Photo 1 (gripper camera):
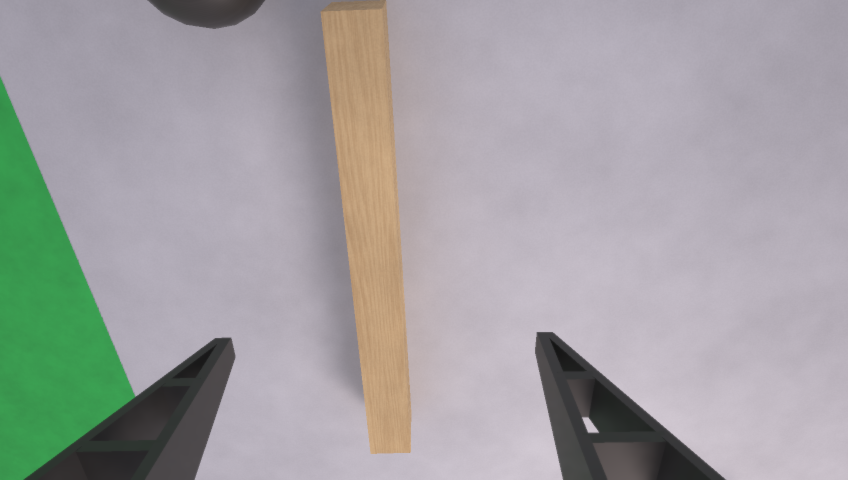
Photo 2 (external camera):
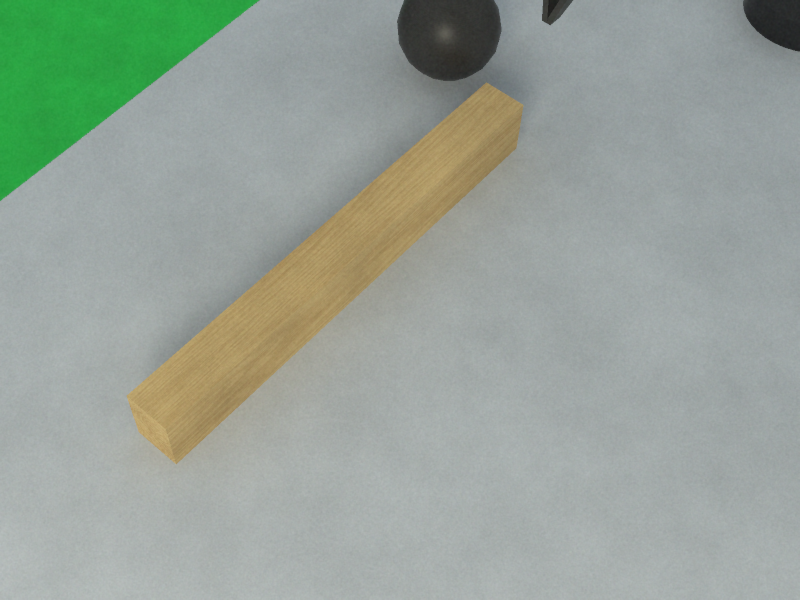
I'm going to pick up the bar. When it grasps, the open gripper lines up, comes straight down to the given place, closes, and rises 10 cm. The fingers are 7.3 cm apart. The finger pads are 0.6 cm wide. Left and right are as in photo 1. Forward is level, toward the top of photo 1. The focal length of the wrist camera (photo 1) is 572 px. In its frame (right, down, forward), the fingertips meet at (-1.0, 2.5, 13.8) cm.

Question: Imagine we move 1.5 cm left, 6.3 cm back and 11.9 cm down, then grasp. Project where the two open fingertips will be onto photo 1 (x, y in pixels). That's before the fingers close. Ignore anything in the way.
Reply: (293, 291) and (447, 289)

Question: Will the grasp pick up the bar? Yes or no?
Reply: No
